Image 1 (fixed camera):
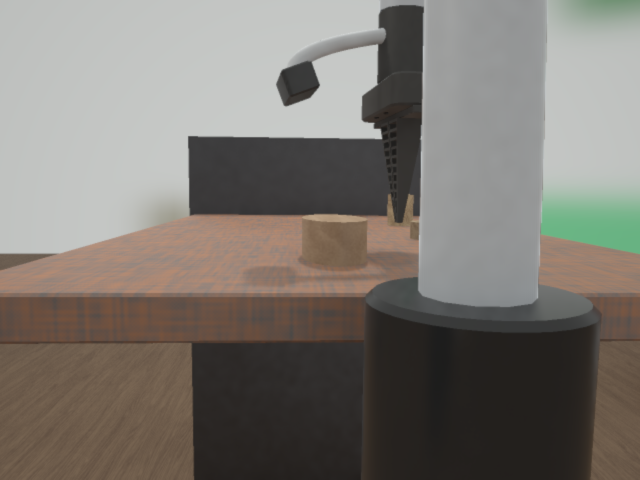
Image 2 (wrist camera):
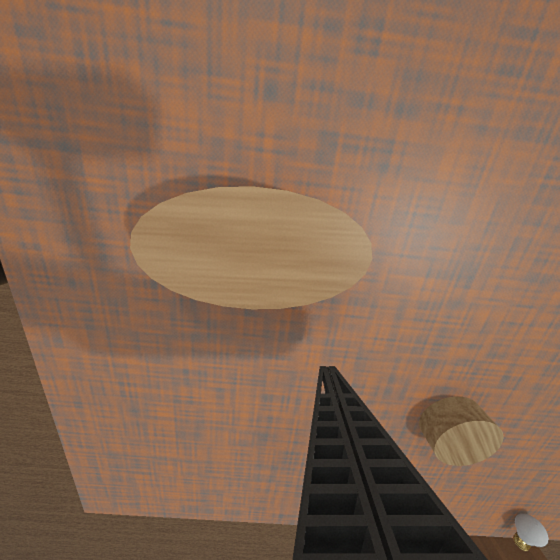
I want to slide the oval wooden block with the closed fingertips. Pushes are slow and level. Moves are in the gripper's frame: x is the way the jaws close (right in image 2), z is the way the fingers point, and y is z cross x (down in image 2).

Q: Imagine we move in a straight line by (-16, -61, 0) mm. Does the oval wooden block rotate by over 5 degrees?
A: Yes
